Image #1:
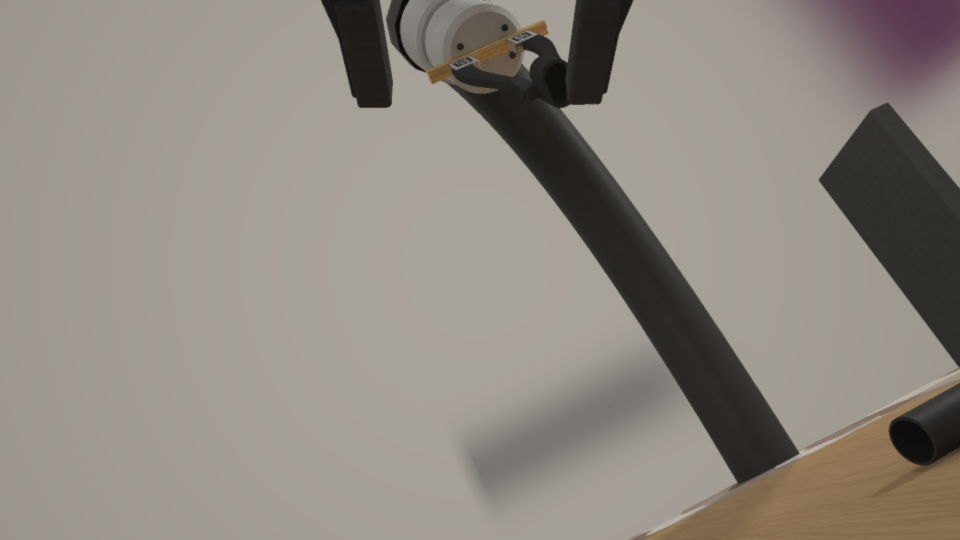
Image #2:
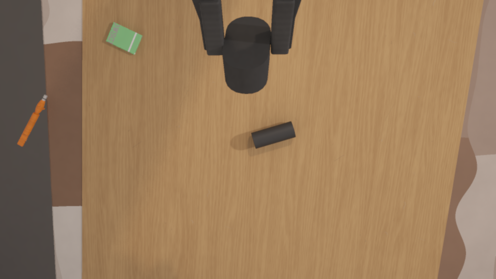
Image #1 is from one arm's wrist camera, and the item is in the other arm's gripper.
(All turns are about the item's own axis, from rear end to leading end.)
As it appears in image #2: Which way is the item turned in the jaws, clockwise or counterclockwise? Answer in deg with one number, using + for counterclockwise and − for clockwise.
-6.7
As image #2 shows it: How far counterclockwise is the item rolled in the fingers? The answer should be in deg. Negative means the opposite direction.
-6.7
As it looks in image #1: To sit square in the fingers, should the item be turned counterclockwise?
No
